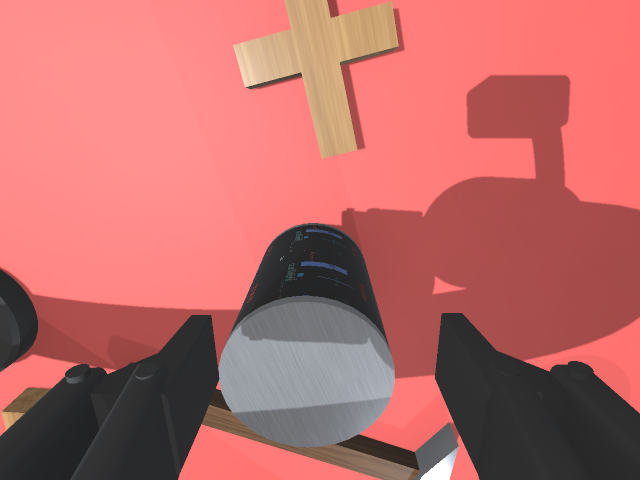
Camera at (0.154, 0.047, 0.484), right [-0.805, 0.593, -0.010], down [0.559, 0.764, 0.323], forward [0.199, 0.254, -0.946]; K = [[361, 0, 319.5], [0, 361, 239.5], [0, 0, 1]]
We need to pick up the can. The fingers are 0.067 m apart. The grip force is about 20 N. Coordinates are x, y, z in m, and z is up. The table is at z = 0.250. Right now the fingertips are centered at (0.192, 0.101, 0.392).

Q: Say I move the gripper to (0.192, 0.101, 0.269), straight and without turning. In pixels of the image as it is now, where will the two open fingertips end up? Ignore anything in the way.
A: (271, 229) and (378, 227)

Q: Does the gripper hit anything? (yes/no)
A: yes
